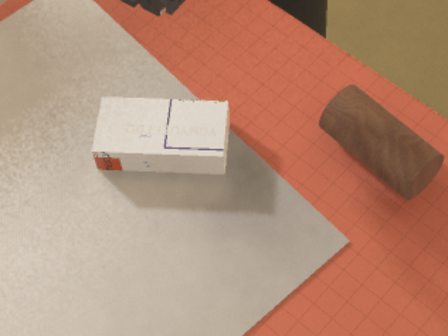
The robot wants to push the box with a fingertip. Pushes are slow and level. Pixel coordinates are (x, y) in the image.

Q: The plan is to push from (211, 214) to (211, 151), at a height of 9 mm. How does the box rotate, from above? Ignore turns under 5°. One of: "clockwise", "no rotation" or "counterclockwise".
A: counterclockwise
